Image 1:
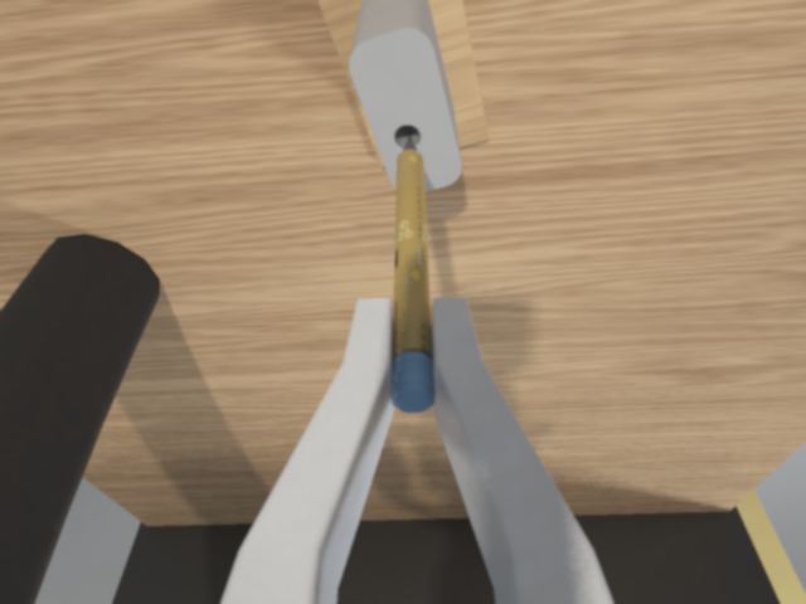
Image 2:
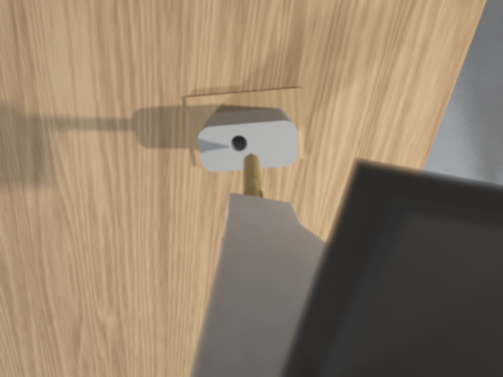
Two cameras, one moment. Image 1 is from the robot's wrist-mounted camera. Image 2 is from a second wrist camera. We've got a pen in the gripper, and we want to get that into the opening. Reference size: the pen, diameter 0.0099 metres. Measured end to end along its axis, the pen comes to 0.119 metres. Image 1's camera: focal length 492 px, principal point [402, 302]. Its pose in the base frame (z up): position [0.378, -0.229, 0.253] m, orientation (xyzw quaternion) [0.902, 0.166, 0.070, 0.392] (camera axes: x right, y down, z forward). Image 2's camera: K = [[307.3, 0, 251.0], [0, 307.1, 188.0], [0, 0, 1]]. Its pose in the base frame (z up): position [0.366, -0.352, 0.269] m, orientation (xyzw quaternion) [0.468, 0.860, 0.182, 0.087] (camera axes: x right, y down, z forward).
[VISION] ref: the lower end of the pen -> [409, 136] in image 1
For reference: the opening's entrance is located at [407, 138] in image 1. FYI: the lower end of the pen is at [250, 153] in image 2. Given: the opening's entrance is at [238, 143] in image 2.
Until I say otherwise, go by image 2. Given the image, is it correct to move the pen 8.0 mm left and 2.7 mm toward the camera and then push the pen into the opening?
Yes. It's already straight, so go ahead.
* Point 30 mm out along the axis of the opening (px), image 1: [407, 177]
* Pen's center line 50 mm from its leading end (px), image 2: [252, 182]
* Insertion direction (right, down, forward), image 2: [-0.02, -0.40, 0.92]
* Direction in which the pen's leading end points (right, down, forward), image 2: [-0.02, -0.40, 0.92]
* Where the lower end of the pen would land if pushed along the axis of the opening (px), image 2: [250, 147]
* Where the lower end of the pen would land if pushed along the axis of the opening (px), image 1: [409, 118]
